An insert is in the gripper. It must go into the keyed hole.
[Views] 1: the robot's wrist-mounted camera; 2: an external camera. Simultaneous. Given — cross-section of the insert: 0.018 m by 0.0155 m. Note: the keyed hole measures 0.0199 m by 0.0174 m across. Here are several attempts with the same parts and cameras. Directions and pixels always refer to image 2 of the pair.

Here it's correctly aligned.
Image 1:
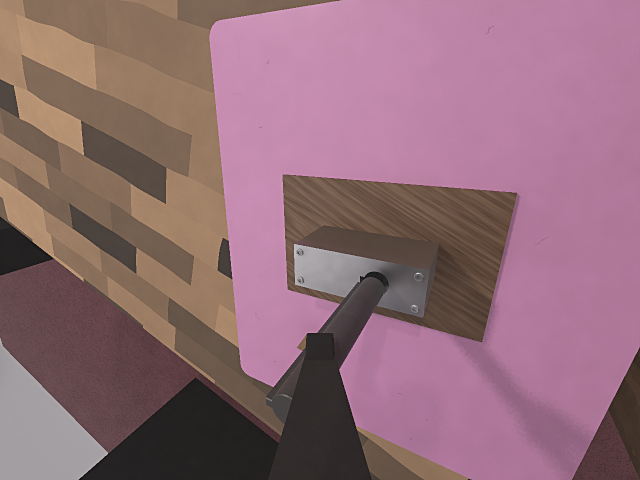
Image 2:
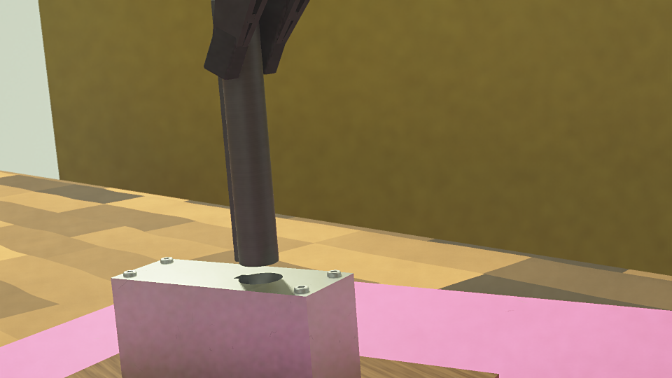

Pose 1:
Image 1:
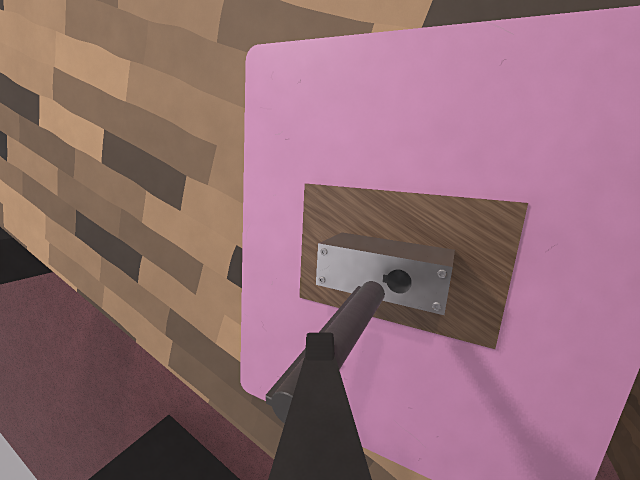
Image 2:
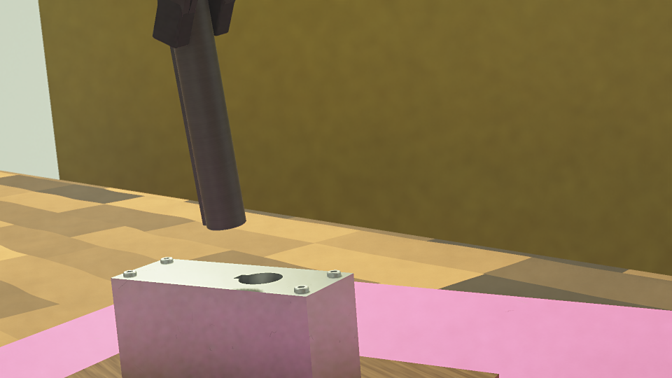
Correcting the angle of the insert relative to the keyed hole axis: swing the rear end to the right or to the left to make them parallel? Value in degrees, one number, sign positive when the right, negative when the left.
5
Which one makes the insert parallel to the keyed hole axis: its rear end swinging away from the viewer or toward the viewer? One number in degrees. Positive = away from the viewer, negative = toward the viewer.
3
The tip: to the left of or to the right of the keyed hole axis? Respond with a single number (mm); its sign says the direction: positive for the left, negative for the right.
11.2

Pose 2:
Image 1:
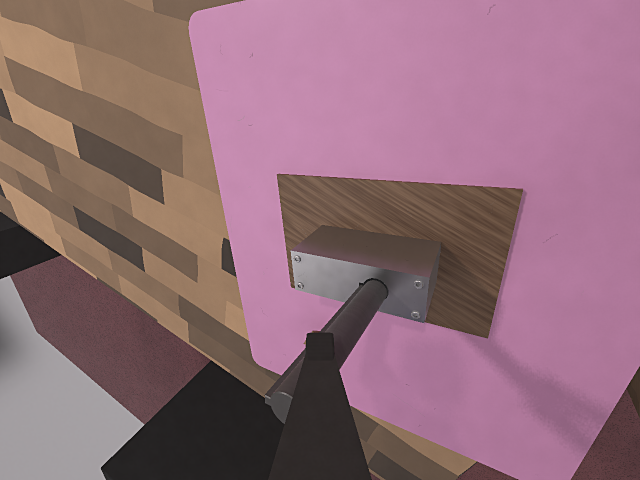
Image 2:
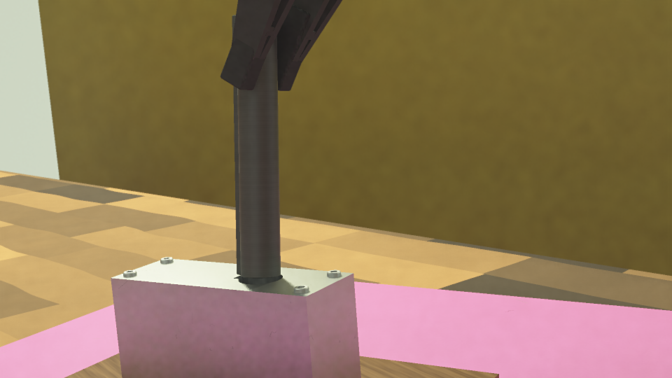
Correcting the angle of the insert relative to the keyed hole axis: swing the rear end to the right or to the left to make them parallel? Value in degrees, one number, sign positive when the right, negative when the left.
-4
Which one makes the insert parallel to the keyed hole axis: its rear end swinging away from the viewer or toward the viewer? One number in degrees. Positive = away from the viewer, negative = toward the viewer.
-6
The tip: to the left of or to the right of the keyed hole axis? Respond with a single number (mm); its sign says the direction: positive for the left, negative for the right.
-0.2

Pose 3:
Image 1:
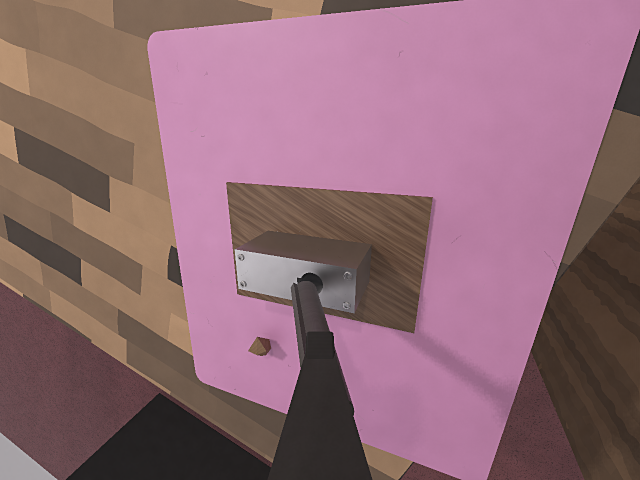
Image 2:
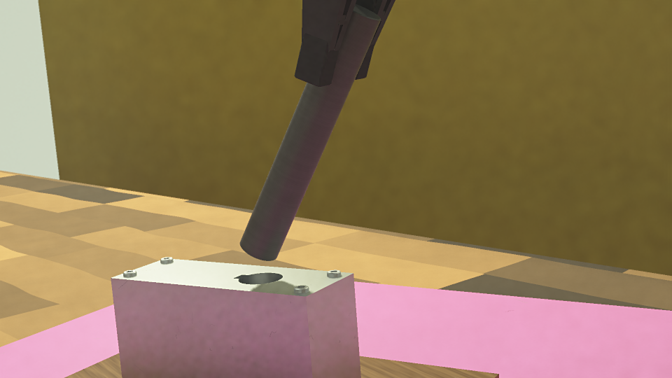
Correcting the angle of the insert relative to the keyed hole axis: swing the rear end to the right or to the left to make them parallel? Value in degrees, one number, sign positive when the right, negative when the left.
-25
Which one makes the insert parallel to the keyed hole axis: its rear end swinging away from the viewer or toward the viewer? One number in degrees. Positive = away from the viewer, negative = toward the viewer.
15
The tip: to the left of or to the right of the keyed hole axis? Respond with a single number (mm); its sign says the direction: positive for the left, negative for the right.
-0.1

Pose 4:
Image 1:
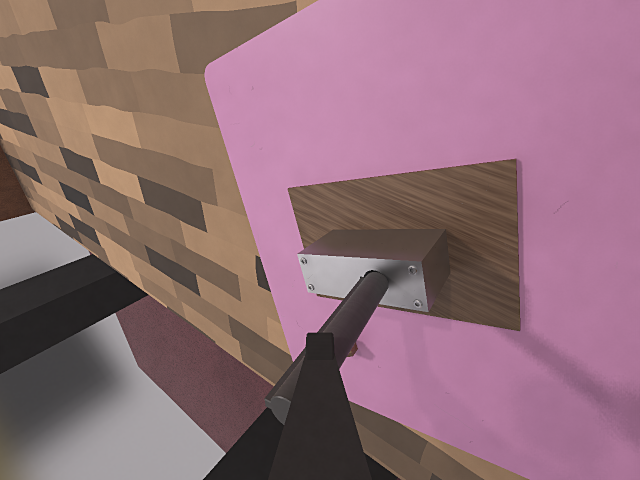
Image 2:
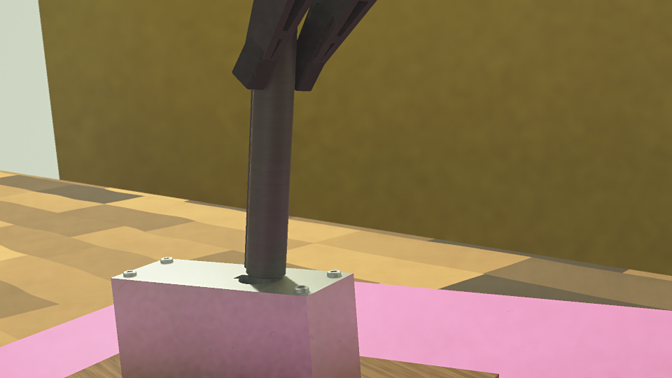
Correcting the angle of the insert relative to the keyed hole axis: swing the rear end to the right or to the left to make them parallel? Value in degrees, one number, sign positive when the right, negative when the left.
-7
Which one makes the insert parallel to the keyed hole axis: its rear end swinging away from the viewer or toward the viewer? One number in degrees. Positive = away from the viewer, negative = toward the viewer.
3
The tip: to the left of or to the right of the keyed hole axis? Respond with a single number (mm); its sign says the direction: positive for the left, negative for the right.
-2.2
